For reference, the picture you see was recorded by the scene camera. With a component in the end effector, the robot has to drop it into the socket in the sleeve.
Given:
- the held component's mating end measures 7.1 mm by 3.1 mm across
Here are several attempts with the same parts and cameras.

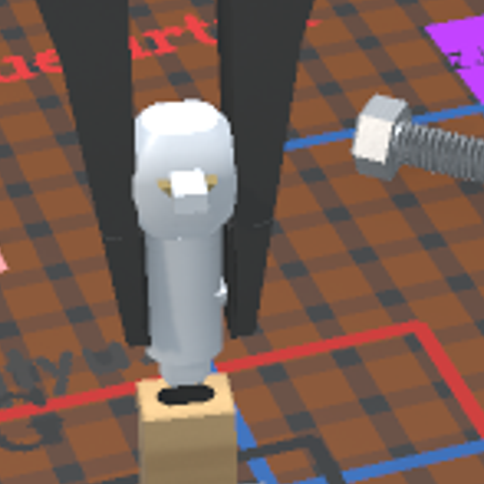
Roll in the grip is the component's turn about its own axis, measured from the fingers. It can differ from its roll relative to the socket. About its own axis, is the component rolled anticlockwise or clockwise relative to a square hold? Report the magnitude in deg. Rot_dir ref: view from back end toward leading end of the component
0°
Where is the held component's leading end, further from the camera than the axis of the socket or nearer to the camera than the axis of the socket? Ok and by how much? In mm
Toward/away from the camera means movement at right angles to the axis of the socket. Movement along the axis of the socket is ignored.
0.0 mm

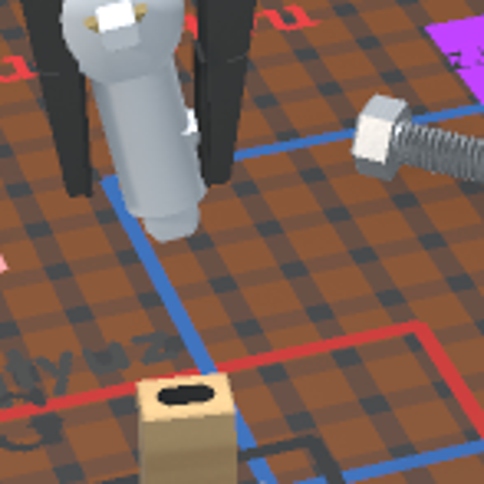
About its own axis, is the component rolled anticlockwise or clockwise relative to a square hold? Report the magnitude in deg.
0°
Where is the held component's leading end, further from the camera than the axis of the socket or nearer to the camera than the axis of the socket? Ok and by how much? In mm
3.8 mm nearer
